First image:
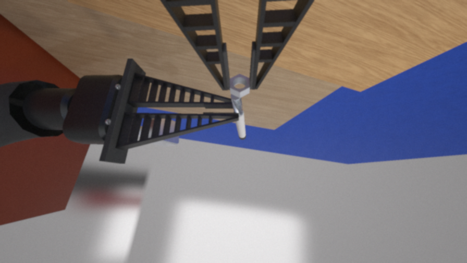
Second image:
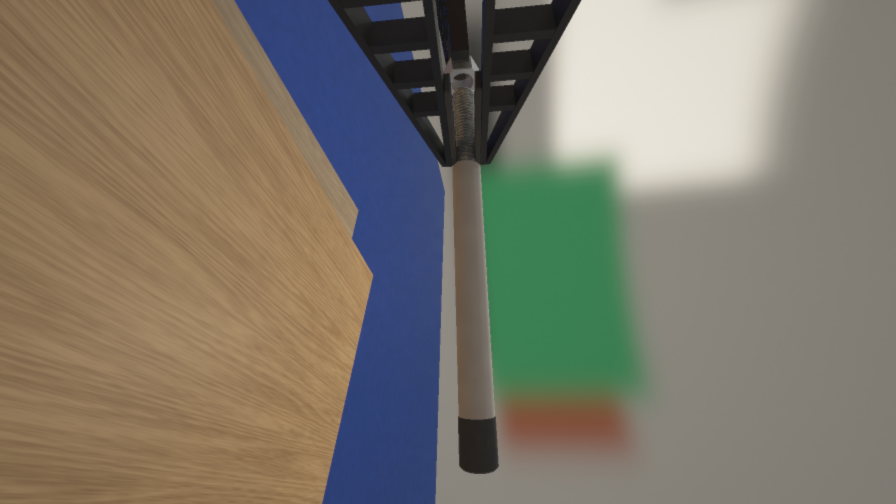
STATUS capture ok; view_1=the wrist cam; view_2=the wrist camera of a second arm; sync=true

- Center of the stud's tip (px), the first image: x=235, y=95
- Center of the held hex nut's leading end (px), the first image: x=239, y=89
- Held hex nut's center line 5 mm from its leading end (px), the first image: x=239, y=84
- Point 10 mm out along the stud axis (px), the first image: x=234, y=88
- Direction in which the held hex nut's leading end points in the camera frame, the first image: [0.05, 0.36, 0.93]
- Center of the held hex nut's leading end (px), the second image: x=462, y=83
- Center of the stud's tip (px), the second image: x=463, y=94
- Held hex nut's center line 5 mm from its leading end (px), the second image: x=461, y=74
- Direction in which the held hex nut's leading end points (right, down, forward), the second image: [0.08, 0.93, -0.37]
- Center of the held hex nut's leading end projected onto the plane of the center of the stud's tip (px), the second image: x=463, y=101
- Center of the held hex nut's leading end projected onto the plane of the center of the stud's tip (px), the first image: x=240, y=95
